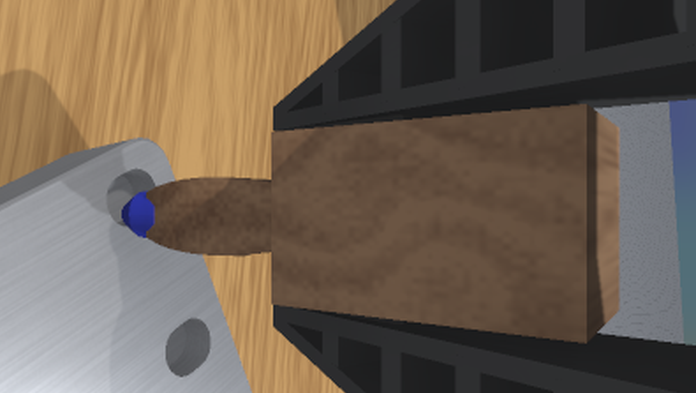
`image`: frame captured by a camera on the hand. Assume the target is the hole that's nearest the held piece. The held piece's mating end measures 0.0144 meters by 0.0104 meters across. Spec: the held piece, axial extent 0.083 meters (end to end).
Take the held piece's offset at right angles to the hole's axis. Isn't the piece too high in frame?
No

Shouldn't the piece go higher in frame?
Yes

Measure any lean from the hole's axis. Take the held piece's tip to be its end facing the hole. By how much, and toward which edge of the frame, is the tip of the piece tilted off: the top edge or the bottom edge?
4° toward the top edge

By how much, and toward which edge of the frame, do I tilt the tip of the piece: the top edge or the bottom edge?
4° toward the bottom edge

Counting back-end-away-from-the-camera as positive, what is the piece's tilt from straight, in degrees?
10 degrees

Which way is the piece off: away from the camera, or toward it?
toward

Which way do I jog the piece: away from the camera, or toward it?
away

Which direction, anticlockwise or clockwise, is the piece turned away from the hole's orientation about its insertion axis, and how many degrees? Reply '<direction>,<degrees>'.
clockwise,23

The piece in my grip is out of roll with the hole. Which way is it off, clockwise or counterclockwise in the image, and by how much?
Clockwise, by 23°.

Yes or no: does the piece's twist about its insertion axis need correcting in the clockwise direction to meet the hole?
No
